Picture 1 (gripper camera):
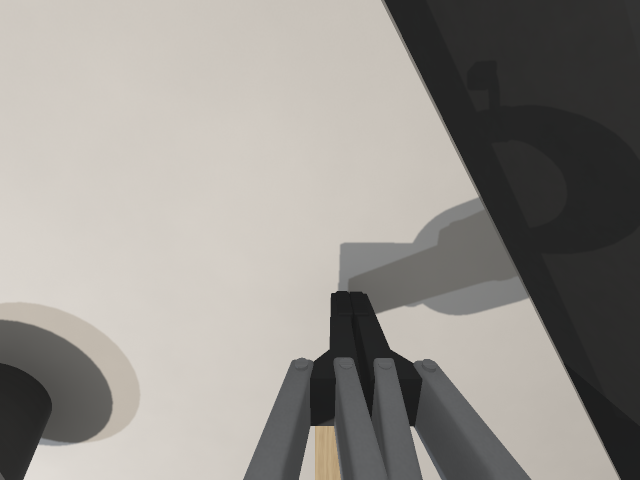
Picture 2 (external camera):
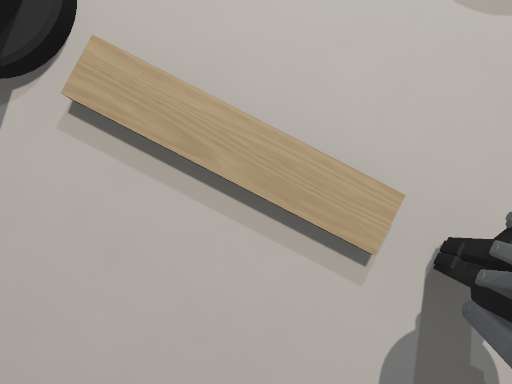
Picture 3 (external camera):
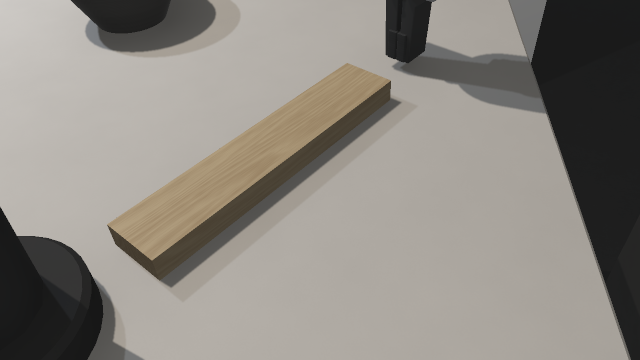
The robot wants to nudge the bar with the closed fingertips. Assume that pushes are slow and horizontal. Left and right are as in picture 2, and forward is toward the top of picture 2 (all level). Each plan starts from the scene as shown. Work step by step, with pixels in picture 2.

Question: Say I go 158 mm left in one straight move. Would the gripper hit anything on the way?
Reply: Path of the gripper's tip: (458, 261) to (169, 261)
Height above the table: 9 mm to 9 mm
After 36 mm, a finger hits the bar at (371, 254).
Answer: Yes.

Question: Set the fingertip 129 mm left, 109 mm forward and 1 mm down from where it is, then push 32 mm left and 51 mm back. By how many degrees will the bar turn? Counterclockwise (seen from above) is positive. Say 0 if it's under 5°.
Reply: Center of mass: (233, 145)
Path: (223, 66) to (165, 156)
Looking along the push, its line passes 29 mm right of the center of mass.
Pushing on the right turns it counterclockwise.
Answer: 29

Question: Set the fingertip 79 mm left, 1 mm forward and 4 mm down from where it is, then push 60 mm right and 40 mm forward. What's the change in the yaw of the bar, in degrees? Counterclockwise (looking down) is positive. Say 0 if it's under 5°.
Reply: Center of mass: (233, 145)
Path: (312, 258) to (420, 186)
Looking along the push, its line passes 77 mm right of the center of mass.
Pushing on the right turns it counterclockwise.
Answer: 23

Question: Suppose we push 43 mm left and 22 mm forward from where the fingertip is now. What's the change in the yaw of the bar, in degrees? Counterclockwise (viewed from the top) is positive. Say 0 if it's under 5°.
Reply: Center of mass: (233, 145)
Path: (458, 261) to (379, 220)
The line of the push goes through the center of mass.
That leaves almost no lever to turn it.
Answer: 0

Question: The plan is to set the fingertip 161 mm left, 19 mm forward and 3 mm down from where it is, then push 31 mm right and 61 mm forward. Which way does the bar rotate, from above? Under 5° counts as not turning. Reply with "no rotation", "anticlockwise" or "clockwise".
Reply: Center of mass: (233, 145)
Path: (165, 226) to (222, 118)
Looking along the push, its line passes 13 mm left of the center of mass.
Pushing on the left turns it clockwise.
Answer: clockwise

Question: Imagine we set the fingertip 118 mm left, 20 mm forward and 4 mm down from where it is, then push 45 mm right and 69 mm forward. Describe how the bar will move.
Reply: Center of mass: (233, 145)
Path: (244, 224) to (324, 101)
Looking along the push, its line passes 29 mm right of the center of mass.
Pushing on the right turns it counterclockwise.
Answer: It slides, and turns counterclockwise by about 40° (seen from above).

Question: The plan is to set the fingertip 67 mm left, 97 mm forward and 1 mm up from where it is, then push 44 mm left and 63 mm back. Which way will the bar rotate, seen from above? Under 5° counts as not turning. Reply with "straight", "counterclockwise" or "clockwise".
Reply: Center of mass: (233, 145)
Path: (334, 86) to (256, 199)
Looking along the push, its line passes 28 mm left of the center of mass.
Pushing on the left turns it clockwise.
Answer: clockwise

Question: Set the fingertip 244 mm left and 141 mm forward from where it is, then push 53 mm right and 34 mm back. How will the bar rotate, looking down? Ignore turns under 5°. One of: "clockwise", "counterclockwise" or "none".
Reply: Center of mass: (233, 145)
Path: (19, 8) to (113, 69)
The line of the push goes through the center of mass.
That leaves almost no lever to turn it.
Answer: none
